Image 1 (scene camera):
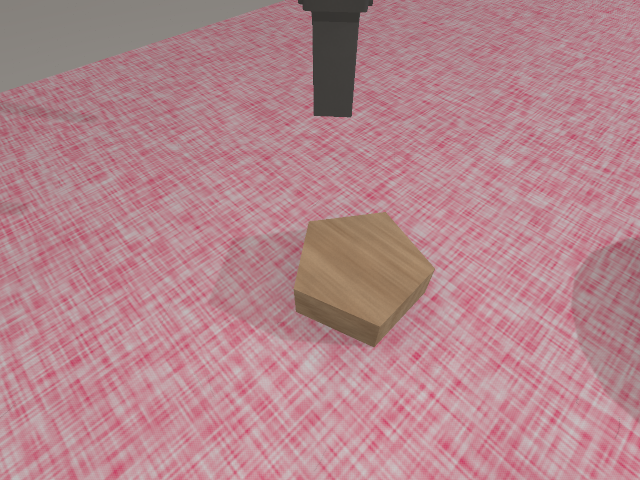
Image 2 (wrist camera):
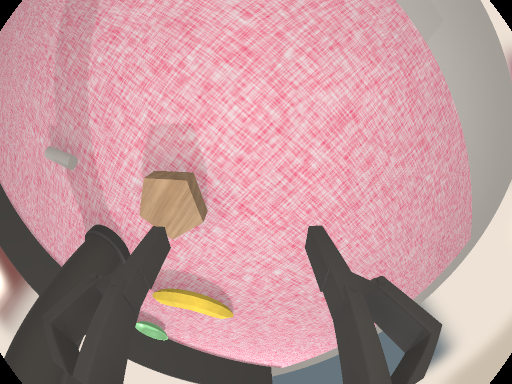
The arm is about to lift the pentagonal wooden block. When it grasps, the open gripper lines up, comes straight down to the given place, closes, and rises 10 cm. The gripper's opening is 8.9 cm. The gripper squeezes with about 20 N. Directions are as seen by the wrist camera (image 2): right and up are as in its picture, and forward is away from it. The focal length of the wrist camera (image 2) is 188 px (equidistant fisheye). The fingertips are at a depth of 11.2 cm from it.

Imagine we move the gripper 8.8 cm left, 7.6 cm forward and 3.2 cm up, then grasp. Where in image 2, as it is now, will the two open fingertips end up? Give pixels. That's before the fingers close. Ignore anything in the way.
[131, 189] and [201, 188]

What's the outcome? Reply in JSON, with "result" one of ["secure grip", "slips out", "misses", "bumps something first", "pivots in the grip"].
{"result": "secure grip"}
